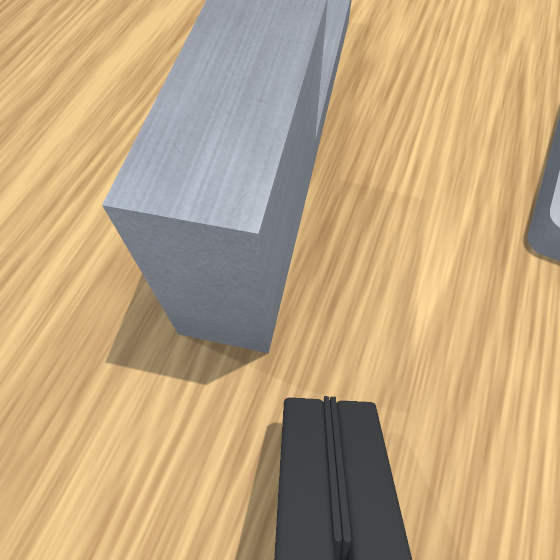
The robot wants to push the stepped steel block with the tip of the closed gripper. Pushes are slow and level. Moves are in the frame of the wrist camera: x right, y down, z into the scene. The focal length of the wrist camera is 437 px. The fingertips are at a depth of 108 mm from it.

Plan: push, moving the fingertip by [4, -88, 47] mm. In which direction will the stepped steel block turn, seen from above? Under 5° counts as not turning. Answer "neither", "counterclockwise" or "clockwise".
neither

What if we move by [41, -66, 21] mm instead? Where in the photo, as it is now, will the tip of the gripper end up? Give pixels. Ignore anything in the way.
[456, 183]

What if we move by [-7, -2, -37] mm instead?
[305, 497]
